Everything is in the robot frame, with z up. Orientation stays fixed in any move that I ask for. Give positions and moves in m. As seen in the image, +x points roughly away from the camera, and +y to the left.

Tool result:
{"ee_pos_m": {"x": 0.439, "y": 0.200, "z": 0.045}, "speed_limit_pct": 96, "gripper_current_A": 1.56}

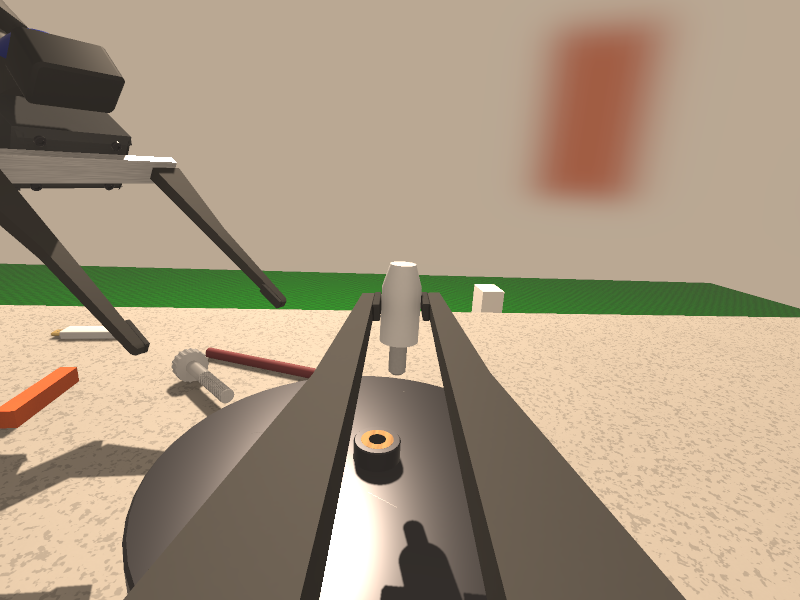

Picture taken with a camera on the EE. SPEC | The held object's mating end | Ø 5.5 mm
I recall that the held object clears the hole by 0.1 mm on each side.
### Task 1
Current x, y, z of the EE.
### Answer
{"x": 0.439, "y": 0.200, "z": 0.045}
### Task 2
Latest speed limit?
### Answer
96%
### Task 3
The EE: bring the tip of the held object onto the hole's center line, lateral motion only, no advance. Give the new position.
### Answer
{"x": 0.438, "y": 0.205, "z": 0.045}
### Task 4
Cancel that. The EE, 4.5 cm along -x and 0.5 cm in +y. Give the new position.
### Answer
{"x": 0.394, "y": 0.205, "z": 0.045}
